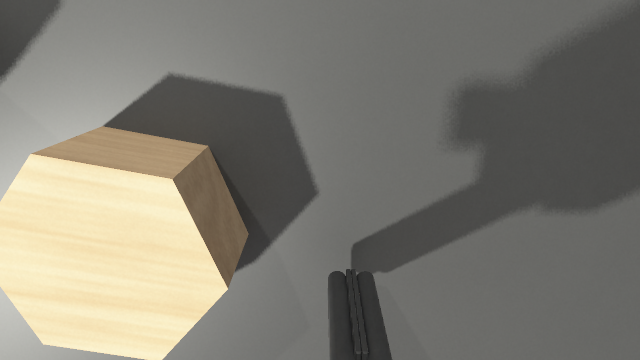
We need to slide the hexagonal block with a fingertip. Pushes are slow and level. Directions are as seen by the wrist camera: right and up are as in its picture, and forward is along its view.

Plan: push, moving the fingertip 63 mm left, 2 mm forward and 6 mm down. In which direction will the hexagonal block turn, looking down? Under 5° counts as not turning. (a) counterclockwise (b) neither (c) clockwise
c

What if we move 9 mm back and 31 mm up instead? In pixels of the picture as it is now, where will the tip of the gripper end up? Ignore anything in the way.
[352, 187]

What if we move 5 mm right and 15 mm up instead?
[366, 239]

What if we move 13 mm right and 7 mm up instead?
[389, 263]
